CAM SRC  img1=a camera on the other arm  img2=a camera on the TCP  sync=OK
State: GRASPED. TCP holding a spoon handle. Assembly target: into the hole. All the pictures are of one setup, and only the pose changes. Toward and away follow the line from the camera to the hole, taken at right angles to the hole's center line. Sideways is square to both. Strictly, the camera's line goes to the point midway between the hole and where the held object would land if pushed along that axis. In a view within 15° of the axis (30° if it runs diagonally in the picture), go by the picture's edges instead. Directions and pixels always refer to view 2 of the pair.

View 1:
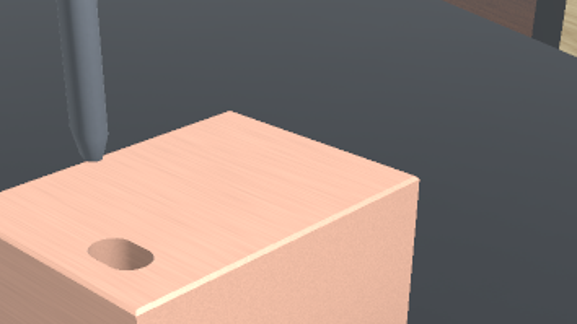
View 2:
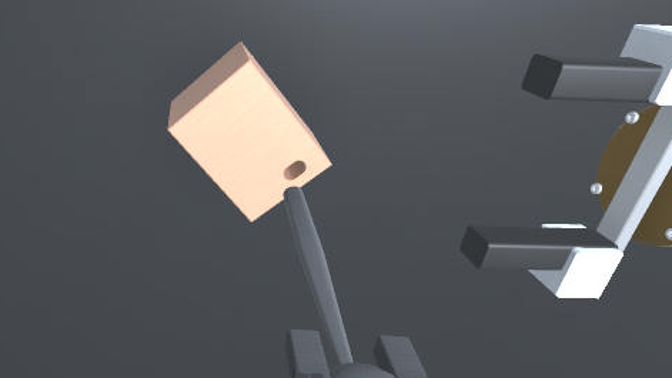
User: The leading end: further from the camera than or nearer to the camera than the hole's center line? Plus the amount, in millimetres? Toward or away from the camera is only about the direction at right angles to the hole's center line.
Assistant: 1.4 mm further
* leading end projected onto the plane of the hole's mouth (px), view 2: (286, 176)

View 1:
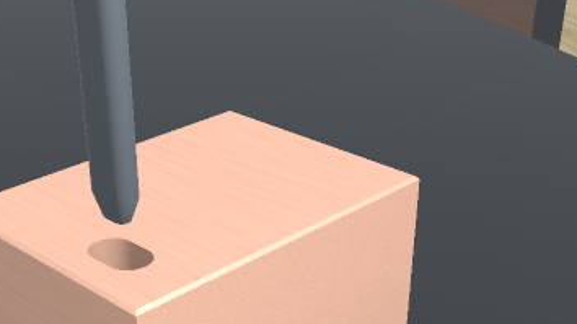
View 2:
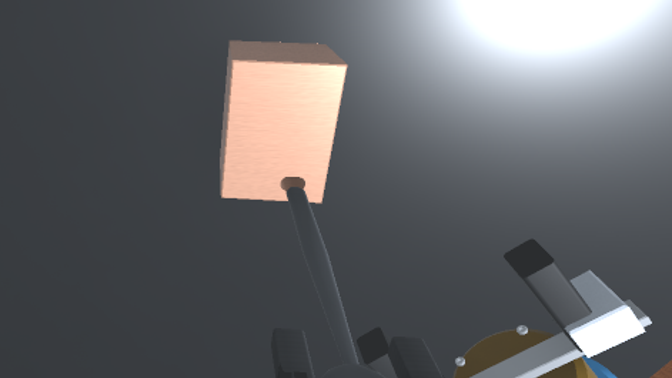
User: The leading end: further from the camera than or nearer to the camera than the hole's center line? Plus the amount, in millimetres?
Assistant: 0.0 mm
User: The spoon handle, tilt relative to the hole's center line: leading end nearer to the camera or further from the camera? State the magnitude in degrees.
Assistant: 0.0 degrees
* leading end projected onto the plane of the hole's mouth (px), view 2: (292, 184)
